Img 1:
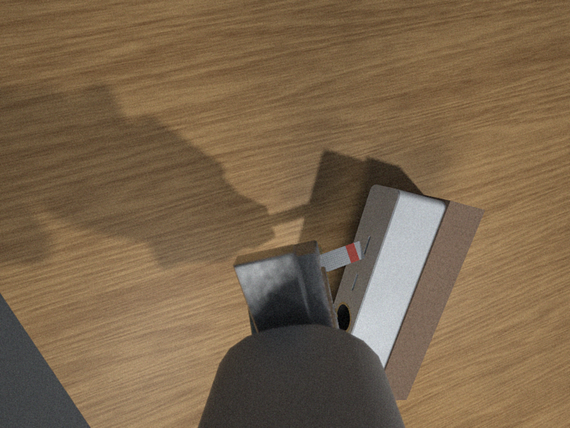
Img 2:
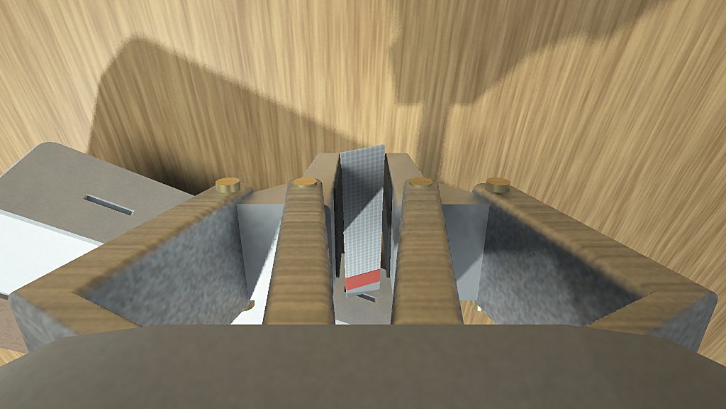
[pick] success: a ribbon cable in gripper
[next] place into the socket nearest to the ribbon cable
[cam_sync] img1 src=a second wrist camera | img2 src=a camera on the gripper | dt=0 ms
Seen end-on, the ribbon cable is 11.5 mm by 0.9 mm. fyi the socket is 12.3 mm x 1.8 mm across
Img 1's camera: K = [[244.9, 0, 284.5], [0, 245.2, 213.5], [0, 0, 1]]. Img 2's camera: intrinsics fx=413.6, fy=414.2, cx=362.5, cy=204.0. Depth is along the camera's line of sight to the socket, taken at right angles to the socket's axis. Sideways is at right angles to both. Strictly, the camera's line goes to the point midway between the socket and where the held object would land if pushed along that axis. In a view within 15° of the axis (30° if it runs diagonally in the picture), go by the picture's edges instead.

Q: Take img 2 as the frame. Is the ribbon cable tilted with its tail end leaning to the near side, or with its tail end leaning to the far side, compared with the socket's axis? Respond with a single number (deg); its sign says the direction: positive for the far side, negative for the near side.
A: -17
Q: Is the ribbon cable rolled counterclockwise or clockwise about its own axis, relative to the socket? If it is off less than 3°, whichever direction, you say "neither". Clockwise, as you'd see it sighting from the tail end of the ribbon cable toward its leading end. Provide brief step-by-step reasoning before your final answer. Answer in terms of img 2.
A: Across its leading end, its midline runs from [346, 297] to [379, 287]
Matched to the socket, that would run from [345, 292] to [380, 292]
So it's rolled about 20° counterclockwise
Final answer: Counterclockwise
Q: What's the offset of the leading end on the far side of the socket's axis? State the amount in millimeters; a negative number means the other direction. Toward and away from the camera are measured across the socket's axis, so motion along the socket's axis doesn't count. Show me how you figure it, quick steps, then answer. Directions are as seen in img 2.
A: Img 2: leading end at [363, 292], socket at [360, 294]
Img 1: leading end at [361, 249], socket at [366, 245]
Let g be the gap along the axis, d the offset away from img 2's camera, and s the offset to the right in img 2
s ≈ 0.1 mm
In img 2 it looks 1.0 mm out along the axis: 0.73 g + 0.68 d = 1.0
In img 1 it looks 3.0 mm across the axis (down is positive): -0.72 d - 0.69 s = 3.0
Solving: g = 5.3 mm, d = -4.3 mm
Final answer: -4.3
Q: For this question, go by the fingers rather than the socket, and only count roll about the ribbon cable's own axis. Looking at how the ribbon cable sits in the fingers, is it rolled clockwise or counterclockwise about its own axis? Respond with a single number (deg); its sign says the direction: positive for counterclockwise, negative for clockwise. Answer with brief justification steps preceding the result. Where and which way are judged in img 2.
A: Across its leading end, its midline runs from [346, 297] to [379, 287]
Square in the fingers, that would run from [345, 292] to [380, 292]
So it's rolled about 20° counterclockwise
Final answer: 20
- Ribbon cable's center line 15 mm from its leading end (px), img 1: [340, 257]
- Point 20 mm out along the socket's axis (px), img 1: [340, 240]
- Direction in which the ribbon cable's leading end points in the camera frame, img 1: [0.94, -0.31, 0.16]
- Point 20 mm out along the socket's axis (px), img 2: [391, 259]
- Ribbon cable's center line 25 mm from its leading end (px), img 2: [363, 238]
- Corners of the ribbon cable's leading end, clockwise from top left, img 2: [346, 296], [378, 286], [379, 289], [346, 298]
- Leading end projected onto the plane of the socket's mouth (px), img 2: [355, 301]
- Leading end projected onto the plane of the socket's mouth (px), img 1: [369, 250]
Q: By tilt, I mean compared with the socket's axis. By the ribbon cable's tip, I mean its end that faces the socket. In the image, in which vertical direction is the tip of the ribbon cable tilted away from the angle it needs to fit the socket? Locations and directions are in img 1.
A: Up
